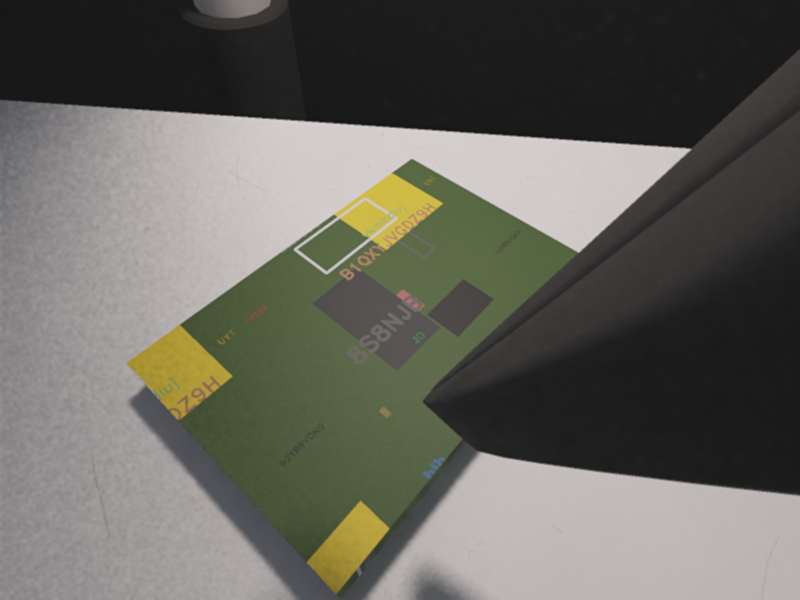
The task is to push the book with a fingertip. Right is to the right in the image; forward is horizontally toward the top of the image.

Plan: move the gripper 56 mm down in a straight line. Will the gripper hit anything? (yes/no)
yes
